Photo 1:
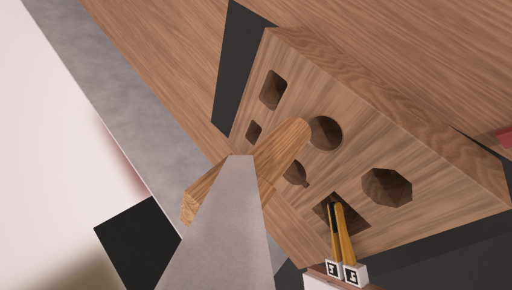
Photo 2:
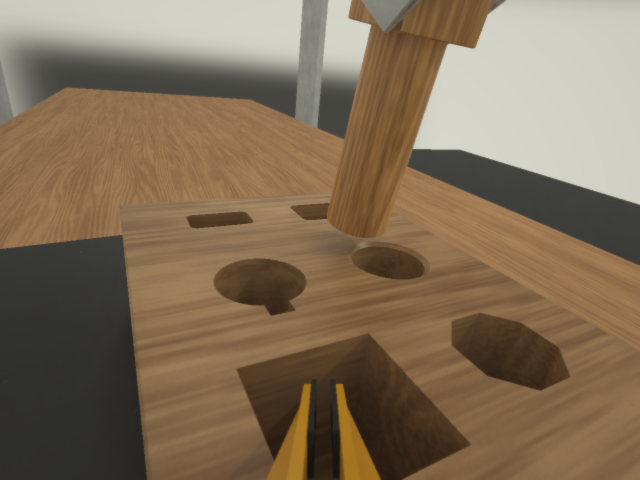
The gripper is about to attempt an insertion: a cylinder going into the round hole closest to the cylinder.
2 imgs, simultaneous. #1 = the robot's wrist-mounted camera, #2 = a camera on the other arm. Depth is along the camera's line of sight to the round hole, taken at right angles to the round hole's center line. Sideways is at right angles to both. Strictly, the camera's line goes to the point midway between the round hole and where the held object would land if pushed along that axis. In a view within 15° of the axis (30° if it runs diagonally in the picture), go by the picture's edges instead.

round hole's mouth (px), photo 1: (322, 134)
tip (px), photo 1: (296, 131)
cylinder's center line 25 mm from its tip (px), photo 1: (284, 143)
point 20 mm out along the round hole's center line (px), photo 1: (312, 142)
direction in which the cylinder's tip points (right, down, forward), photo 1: [0.54, -0.47, 0.70]
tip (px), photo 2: (356, 221)
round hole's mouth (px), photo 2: (388, 258)
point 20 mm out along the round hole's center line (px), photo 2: (395, 220)
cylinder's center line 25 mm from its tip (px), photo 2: (369, 175)
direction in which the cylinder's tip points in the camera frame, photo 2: [-0.20, 0.83, 0.52]
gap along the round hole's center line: 12.5 mm
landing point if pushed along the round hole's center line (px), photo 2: (353, 243)
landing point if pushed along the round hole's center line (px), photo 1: (302, 126)

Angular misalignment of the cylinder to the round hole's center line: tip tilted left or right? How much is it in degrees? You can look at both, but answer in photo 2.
left, 7 degrees

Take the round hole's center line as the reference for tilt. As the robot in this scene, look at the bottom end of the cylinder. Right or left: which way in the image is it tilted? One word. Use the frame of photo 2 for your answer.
left

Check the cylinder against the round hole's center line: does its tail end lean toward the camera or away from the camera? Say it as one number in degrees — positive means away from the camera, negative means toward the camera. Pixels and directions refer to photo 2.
-6

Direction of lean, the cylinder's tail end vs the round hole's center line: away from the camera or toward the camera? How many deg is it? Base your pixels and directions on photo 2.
toward, 6 degrees

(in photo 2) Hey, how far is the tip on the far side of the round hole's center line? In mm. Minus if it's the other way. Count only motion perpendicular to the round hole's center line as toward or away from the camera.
10.6

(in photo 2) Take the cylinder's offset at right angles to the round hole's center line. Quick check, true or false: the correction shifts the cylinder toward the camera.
True

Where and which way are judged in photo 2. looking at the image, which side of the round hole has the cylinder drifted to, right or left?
left

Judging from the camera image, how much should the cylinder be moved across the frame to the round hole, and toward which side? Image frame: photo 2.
18.6 mm toward the right
